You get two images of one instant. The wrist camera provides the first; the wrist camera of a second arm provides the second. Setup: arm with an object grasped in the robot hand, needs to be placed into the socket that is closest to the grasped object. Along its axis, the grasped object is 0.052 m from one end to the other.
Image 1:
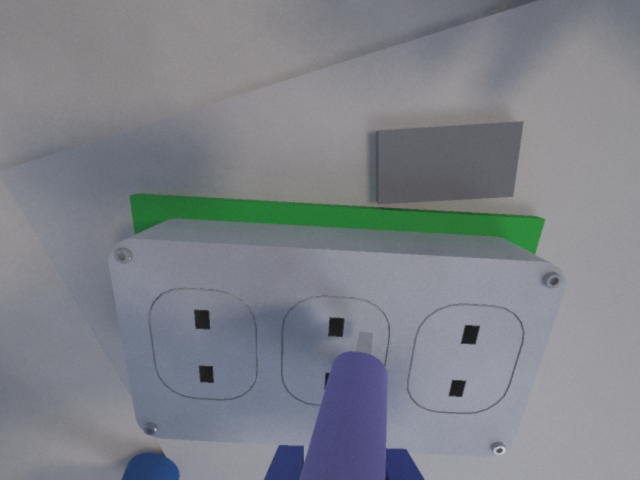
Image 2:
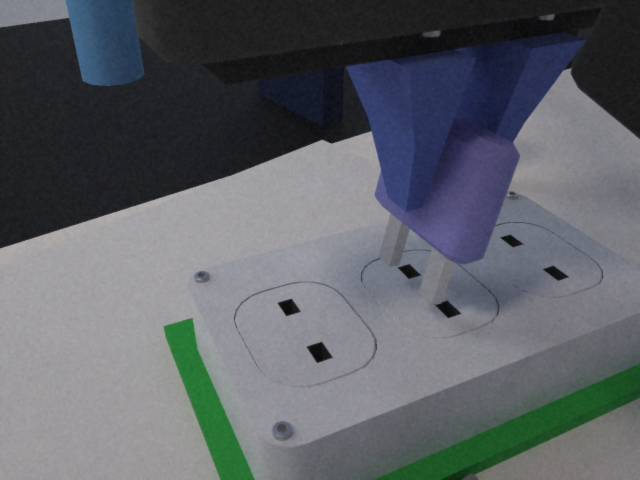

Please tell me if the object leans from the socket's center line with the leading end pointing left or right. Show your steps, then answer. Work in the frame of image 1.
Leading end at (363, 369)
30 mm back along its center line: (349, 466)
If it were straight, that would be at (380, 469)
The difference has a component of 30.1 px left
At about 4.6 px/mm, that's 30.1 / 4.6 = 6.5 mm
Its rear end leans asin(6.5 / 30) = 13° that way, so its leading end points right
Final answer: Right
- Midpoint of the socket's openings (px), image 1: (334, 355)
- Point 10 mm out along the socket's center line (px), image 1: (334, 377)
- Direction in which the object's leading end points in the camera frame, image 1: [0.24, -0.30, 0.93]
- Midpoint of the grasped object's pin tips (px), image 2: (407, 280)
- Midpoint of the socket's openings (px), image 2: (427, 289)
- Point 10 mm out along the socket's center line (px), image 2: (430, 264)
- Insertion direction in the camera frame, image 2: [0.00, 0.84, 0.54]
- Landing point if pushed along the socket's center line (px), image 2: (406, 298)
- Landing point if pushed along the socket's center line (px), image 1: (360, 354)
